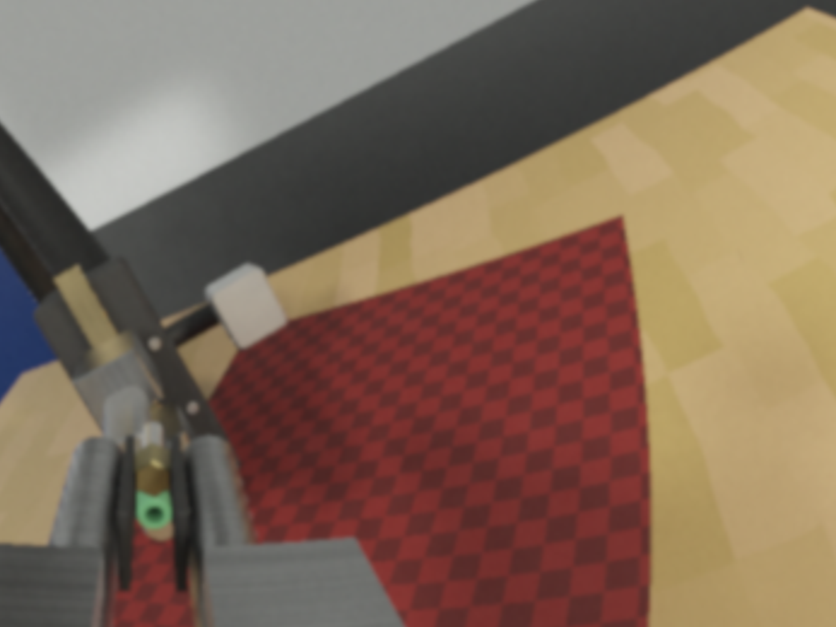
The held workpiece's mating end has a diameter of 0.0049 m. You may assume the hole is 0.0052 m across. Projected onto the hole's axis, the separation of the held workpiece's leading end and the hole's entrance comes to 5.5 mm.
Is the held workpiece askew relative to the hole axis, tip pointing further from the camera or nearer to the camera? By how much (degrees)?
1 deg nearer
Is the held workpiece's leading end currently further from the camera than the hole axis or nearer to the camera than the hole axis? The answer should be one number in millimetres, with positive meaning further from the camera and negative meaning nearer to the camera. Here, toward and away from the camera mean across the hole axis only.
-25.6
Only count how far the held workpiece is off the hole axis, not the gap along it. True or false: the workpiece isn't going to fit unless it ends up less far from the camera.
False
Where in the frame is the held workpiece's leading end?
(152, 431)
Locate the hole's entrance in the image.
(154, 514)
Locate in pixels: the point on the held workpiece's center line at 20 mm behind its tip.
(153, 458)
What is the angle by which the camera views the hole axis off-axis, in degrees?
24
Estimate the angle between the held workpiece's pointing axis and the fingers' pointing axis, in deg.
2
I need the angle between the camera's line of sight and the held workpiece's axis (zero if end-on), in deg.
18
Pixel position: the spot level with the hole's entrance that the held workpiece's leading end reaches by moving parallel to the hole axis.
(152, 425)
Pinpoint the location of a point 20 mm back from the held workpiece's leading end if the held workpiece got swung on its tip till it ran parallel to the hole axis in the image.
(155, 456)
